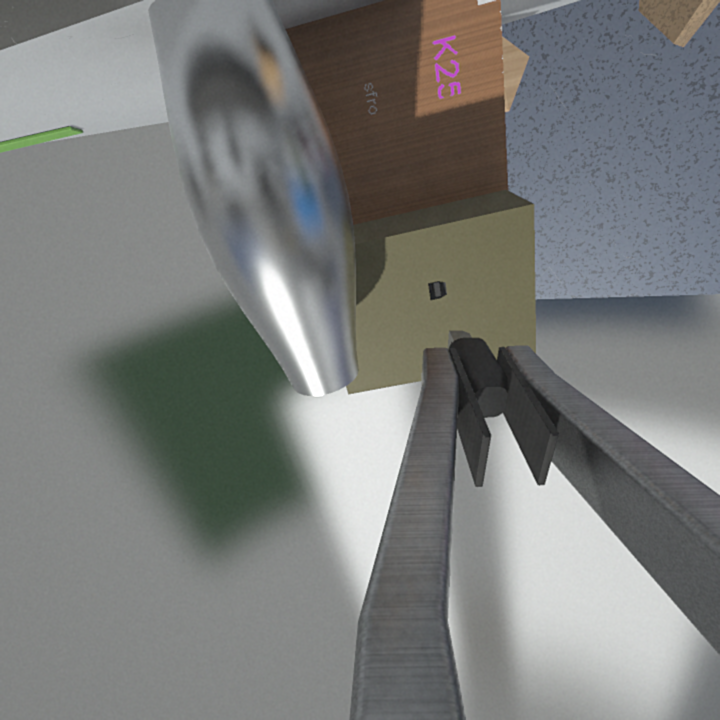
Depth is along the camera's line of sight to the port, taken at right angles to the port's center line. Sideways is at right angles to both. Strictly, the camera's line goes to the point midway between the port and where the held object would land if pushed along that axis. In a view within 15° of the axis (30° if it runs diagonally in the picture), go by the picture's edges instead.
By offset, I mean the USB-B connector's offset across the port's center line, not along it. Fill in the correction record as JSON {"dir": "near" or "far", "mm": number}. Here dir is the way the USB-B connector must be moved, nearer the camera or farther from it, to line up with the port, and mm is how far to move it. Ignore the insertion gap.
{"dir": "near", "mm": 2.4}
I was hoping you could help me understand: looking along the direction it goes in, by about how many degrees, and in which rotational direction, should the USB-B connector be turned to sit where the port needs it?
11.1° counterclockwise
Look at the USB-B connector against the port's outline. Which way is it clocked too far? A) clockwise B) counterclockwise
A
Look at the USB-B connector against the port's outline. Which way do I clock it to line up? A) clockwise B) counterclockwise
B
